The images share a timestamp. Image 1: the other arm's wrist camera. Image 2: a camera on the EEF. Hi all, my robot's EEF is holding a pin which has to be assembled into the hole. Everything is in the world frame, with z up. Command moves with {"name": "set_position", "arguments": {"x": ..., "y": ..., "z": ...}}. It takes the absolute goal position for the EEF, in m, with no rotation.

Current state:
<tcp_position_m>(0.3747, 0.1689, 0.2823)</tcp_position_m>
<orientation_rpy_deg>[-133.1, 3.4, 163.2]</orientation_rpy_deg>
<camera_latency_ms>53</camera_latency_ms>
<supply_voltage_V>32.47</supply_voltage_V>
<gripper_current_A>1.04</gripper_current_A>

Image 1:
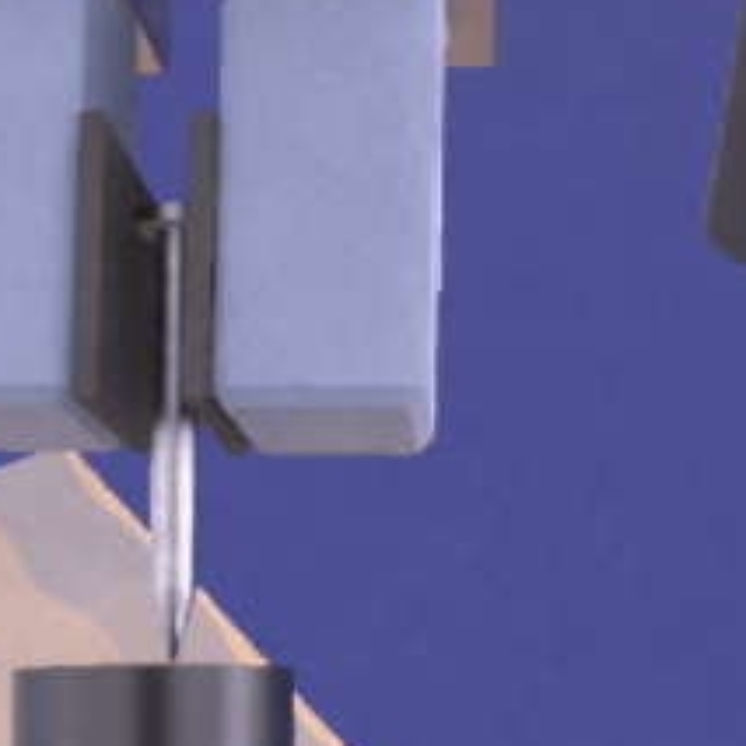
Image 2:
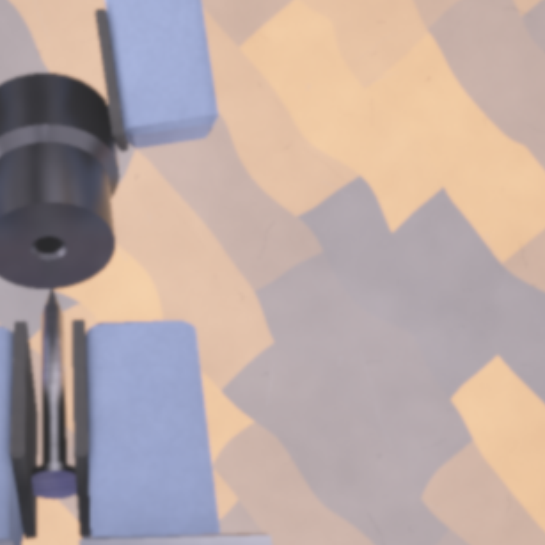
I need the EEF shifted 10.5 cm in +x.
{"name": "set_position", "arguments": {"x": 0.4797, "y": 0.1689, "z": 0.2823}}
